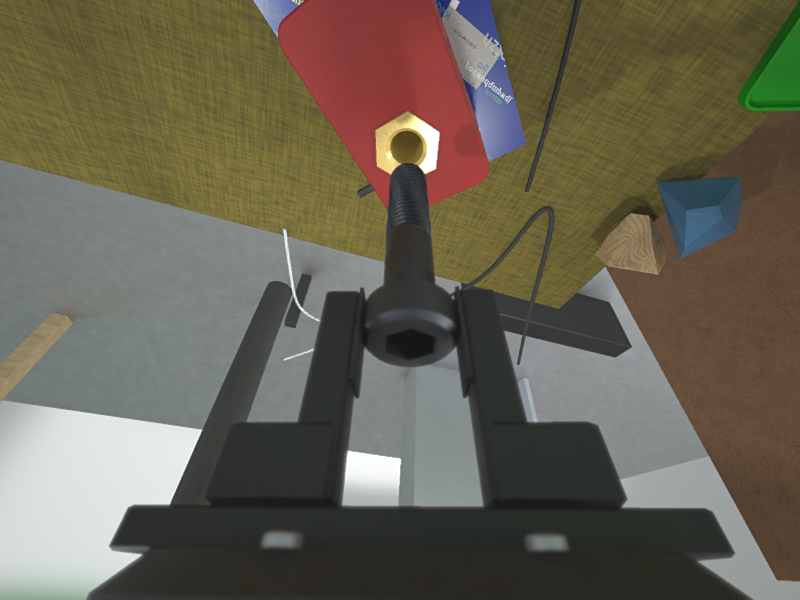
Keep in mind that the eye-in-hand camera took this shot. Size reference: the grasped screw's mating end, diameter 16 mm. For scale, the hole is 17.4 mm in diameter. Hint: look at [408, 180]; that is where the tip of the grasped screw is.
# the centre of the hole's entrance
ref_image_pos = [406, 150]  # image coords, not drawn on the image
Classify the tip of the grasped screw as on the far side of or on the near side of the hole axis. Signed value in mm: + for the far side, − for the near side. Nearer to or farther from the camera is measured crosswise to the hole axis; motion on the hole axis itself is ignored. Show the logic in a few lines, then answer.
Tip at [408, 180], hole at [406, 150]
Gap along the axis ≈ 36.9 mm
Pushed straight in, it lands at [410, 143]
Its miss has a component of 7.0 px to the near side
Scale that way ≈ 2.01 px/mm
Offset = 7.0 / 2.01 = 3.5 mm
Final answer: -3.5
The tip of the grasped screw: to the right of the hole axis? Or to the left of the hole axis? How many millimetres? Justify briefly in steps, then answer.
Tip at [408, 180], hole at [406, 150]
Gap along the axis ≈ 36.9 mm
Pushed straight in, it lands at [410, 143]
Its miss has a component of 3.6 px right
Scale that way ≈ 1.96 px/mm
Offset = 3.6 / 1.96 = 1.8 mm
Final answer: Right, 1.8 mm
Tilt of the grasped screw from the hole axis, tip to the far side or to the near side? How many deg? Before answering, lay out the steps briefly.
If it were straight, the grasped screw would be seen about 28° from end-on
It's seen about 27° from end-on
Its back end leans 28 - 27 = 1° to the near side, so its tip points to the far side
Final answer: Far side, 1°
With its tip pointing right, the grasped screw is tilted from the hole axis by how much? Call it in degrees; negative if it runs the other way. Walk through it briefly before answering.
Tip at [408, 180]
50 mm back along its center line: [409, 256]
If it were straight, that would be at [402, 256]
The difference has a component of 6.4 px right
At about 3.08 px/mm, that's 6.4 / 3.08 = 2.1 mm
Its back end leans asin(2.1 / 50) = 2° that way, so its tip points left
Final answer: -2
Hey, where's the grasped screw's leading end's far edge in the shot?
[406, 195]
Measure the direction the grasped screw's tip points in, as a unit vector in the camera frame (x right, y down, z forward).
[0.01, -0.74, 0.67]
